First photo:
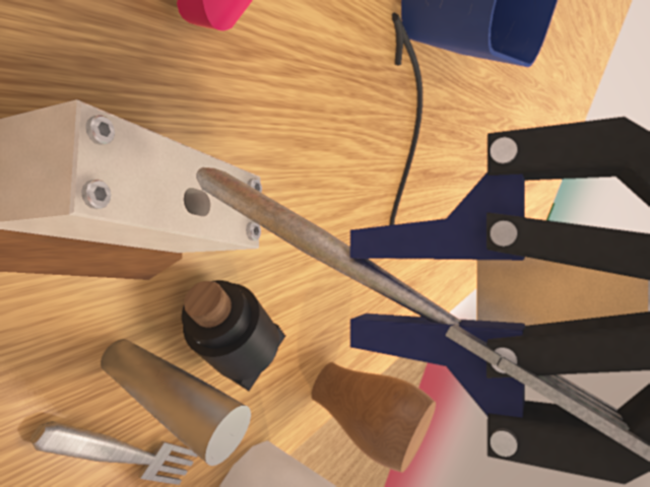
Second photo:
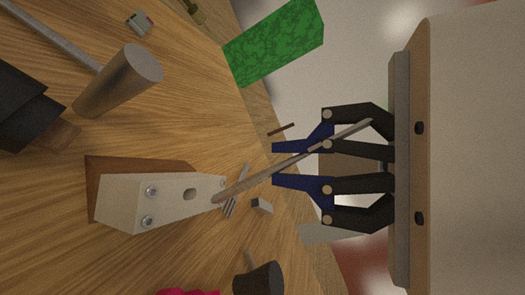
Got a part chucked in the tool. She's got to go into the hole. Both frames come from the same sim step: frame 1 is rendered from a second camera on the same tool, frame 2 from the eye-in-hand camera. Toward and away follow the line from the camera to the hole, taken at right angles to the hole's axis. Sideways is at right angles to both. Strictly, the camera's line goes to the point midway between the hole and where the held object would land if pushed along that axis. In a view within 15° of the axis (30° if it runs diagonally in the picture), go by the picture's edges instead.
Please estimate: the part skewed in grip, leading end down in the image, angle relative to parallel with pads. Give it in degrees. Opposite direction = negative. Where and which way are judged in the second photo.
28

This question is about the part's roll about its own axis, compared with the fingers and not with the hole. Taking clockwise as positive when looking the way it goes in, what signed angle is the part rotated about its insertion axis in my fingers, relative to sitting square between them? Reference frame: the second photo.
5°

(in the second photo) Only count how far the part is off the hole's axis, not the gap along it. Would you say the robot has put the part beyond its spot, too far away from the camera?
Yes

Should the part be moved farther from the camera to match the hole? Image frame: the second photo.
No

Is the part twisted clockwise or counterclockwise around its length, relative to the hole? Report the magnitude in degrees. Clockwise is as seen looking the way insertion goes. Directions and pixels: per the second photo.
counterclockwise, 2 degrees

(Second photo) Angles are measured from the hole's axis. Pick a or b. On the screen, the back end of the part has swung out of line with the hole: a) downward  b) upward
b

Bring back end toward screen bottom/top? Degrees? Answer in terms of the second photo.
Toward screen bottom, 29°
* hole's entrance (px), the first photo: (197, 202)
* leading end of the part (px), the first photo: (204, 174)
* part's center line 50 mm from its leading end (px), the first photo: (357, 266)
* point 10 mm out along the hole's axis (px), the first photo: (225, 199)
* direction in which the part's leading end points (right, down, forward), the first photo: [-0.78, -0.47, 0.41]
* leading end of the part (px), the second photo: (213, 200)
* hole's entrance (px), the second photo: (190, 194)
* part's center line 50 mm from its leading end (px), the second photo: (273, 170)
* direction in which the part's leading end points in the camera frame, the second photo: [-0.82, 0.47, 0.32]
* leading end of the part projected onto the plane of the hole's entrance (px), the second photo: (200, 198)
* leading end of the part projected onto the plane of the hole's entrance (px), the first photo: (171, 179)

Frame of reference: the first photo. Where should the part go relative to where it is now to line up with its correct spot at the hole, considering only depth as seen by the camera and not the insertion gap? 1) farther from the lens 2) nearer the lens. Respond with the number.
1

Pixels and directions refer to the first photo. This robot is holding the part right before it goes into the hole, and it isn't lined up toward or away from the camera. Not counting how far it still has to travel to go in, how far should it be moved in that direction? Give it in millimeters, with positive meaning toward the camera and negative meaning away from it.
-9.4 mm
